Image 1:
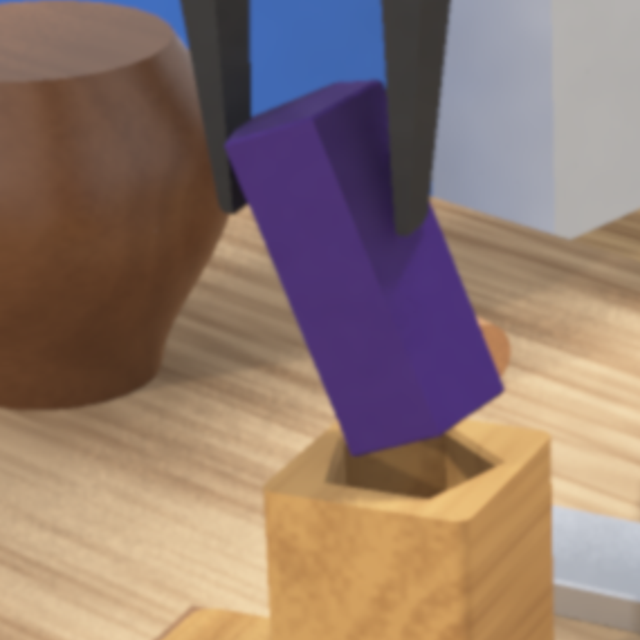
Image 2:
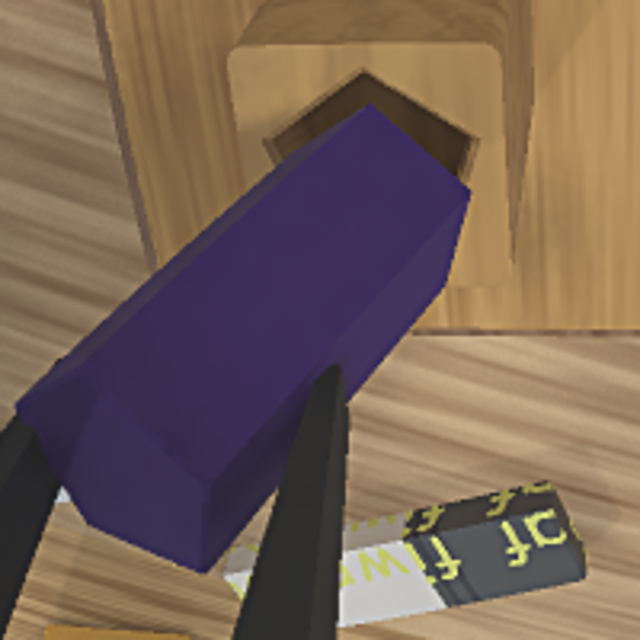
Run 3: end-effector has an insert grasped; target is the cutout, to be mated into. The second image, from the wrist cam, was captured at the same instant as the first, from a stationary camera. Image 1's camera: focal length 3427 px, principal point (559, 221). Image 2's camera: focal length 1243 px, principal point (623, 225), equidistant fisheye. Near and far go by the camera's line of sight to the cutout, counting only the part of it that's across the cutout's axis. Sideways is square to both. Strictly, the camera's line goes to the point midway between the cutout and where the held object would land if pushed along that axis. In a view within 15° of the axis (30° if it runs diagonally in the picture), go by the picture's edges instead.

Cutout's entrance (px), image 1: (409, 460)
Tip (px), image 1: (425, 420)
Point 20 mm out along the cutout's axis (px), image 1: (405, 343)
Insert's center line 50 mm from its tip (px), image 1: (307, 129)
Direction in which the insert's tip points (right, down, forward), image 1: [0.36, 0.91, 0.20]
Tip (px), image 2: (384, 197)
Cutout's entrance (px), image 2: (372, 171)
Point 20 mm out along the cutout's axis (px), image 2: (344, 258)
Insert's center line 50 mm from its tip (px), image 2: (135, 453)
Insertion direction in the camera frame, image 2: [0.00, -0.55, 0.84]
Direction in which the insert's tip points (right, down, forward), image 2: [0.36, -0.52, 0.77]
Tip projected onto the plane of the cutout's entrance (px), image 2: (393, 168)
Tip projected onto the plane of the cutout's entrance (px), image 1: (426, 462)

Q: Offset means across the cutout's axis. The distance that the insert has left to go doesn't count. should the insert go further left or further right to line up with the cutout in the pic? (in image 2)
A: further left

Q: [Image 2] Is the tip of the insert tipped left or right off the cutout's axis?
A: Right

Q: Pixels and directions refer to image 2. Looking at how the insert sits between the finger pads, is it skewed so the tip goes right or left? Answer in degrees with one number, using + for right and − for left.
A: 21

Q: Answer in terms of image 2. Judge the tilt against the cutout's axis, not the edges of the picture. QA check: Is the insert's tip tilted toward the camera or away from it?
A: The tip is tilted 9° toward the camera.

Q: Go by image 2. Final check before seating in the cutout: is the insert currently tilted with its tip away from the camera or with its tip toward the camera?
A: It is tilted with its tip 9° toward the camera.

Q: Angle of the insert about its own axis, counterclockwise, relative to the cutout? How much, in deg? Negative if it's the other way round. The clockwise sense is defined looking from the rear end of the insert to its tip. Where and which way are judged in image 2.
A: 0

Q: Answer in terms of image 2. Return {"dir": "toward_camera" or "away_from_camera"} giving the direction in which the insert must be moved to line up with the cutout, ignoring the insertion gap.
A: {"dir": "away_from_camera"}

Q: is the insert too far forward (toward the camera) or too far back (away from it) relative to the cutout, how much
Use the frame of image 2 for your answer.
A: too far forward, 1.4 mm
